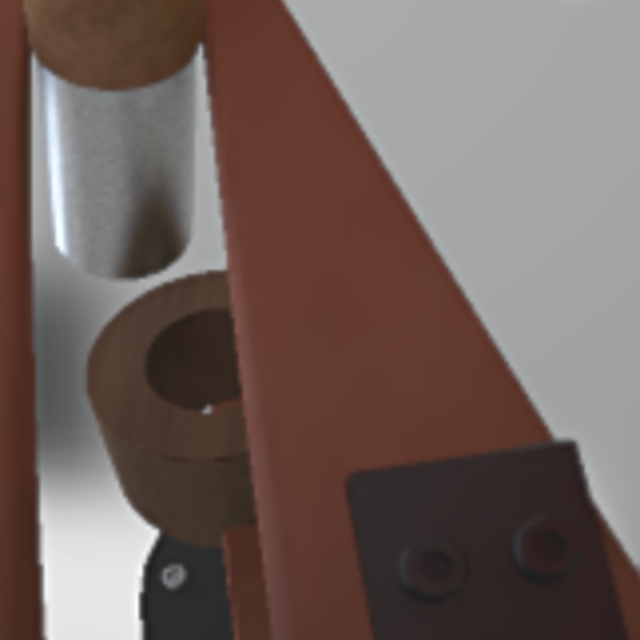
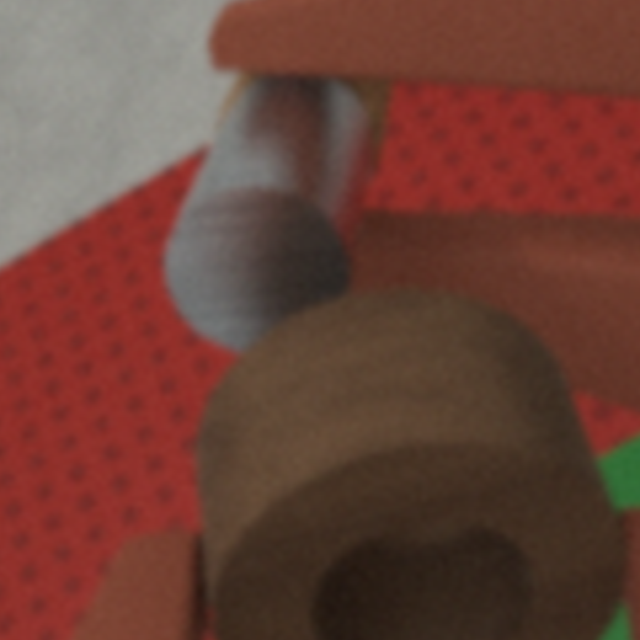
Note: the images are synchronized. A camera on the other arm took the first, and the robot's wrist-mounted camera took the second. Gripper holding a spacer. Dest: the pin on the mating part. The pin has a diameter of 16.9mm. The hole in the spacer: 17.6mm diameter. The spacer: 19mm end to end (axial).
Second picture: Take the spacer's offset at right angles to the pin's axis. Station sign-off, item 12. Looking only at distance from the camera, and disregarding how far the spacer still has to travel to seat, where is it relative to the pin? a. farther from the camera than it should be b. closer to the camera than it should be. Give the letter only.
a
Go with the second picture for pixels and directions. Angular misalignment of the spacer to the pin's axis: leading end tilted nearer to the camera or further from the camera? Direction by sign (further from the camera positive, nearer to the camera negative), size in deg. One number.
-7
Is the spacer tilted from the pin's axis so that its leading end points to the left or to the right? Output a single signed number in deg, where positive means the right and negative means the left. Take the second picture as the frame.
-13
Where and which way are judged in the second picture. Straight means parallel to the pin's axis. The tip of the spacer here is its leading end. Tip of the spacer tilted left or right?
Left
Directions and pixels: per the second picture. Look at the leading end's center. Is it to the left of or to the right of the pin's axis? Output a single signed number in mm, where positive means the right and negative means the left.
14.1
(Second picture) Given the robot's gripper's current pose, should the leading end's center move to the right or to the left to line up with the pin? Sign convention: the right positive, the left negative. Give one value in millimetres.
-14.1
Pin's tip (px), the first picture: [123, 224]
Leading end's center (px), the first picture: [214, 357]
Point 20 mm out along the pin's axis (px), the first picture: [128, 315]
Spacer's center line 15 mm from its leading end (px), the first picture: [232, 430]
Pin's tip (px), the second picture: [257, 272]
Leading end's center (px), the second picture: [386, 443]
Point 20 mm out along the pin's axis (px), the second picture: [223, 383]
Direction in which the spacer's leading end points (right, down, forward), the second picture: [-0.25, -0.62, 0.75]
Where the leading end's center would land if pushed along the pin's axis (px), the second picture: [394, 371]
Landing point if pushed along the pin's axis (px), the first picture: [217, 301]
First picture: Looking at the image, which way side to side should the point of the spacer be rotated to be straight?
Right
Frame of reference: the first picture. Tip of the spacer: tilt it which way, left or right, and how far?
10° to the right
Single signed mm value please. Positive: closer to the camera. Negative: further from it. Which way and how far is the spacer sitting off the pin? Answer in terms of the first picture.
11.4
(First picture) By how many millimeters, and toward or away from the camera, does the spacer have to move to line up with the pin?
11.4 mm away from the camera.
